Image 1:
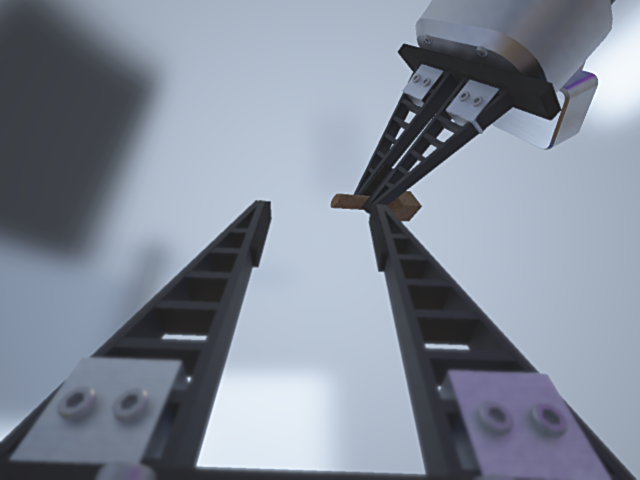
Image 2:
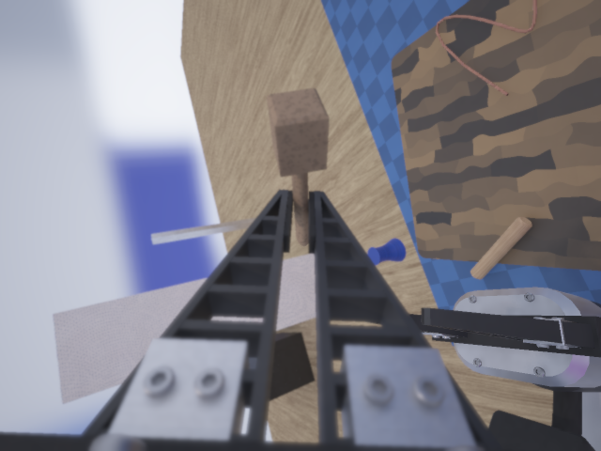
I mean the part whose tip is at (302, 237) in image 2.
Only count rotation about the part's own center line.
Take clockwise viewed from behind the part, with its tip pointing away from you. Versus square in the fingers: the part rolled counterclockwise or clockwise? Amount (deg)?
counterclockwise, 13.7°

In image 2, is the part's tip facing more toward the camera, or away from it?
away
